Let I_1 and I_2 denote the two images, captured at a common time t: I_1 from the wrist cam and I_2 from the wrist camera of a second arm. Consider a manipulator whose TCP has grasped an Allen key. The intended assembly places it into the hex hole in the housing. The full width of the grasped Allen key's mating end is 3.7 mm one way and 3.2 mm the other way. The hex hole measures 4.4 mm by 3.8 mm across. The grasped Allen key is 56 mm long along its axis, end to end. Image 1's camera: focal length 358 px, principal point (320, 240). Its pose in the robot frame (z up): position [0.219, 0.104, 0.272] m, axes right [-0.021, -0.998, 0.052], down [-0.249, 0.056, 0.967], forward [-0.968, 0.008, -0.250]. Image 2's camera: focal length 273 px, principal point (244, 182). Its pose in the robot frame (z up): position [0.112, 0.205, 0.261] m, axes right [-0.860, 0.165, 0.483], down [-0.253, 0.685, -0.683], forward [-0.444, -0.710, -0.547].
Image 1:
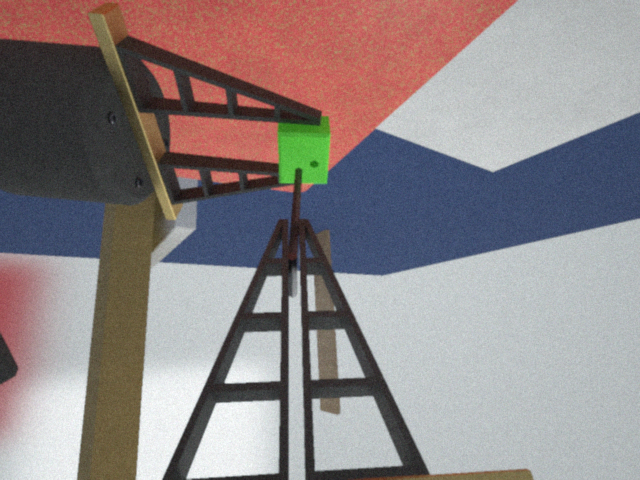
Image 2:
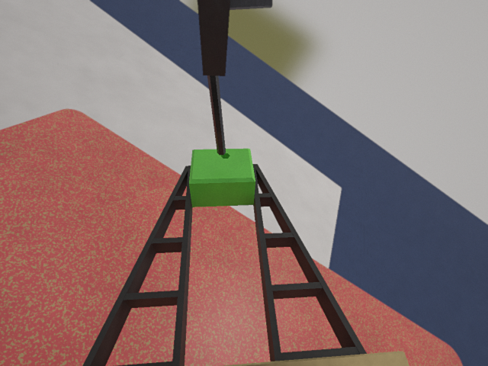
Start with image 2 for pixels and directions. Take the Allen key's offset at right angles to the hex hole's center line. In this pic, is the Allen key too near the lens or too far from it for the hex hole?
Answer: Too near
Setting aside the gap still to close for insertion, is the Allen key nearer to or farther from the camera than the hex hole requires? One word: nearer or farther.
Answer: nearer
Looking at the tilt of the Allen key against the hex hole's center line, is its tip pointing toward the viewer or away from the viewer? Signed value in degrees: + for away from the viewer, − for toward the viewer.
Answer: +2
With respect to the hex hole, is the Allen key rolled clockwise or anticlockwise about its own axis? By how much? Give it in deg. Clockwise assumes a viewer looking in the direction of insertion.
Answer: Unclear from this view: probably between 15° clockwise and 14° anticlockwise. A closer look or another angle would help.
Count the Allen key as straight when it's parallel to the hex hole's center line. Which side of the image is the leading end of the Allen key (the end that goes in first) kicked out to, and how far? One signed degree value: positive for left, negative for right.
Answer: -4°
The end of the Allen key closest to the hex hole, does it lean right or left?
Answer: It leans right.
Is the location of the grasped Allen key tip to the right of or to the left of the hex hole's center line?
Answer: Left
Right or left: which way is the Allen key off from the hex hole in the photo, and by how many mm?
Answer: Left, 1.6 mm
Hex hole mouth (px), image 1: (314, 164)
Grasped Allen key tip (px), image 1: (298, 170)
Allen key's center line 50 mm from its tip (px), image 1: (293, 251)
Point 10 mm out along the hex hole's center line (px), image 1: (314, 177)
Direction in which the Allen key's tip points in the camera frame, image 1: [0.00, -0.70, 0.72]
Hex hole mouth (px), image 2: (225, 155)
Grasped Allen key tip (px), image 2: (221, 153)
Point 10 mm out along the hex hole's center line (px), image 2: (225, 137)
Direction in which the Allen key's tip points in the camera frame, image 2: [0.03, 0.69, 0.72]
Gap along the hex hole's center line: 7.1 mm
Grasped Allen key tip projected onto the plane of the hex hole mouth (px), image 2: (221, 166)
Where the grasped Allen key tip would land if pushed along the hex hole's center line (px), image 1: (298, 161)
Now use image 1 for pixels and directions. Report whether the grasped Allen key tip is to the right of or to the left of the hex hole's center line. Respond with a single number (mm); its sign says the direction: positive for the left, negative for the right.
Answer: +7.1
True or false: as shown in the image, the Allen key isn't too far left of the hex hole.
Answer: False
